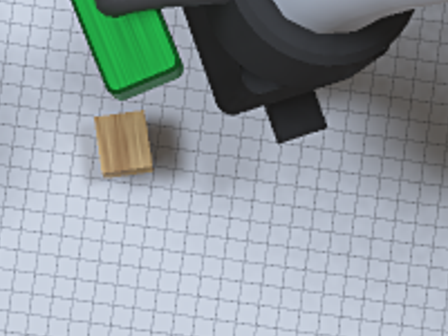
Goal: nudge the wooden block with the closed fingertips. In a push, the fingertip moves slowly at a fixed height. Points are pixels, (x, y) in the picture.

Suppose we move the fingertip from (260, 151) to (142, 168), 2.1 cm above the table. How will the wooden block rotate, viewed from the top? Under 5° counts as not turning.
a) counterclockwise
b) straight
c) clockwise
c
